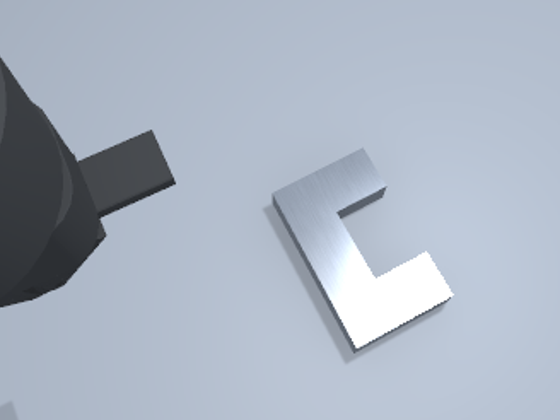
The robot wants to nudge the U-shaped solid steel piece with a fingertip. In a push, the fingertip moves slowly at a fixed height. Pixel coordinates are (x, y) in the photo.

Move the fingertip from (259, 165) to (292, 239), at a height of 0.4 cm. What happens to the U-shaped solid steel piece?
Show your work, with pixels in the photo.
In the photo, it goes mostly down.
The center of mass is at (351, 250).
The push's line passes left of the center of mass.
Pushing down, left of the center of mass, turns it counterclockwise.
Answer: It slides, and turns counterclockwise by about 10° (seen from above).
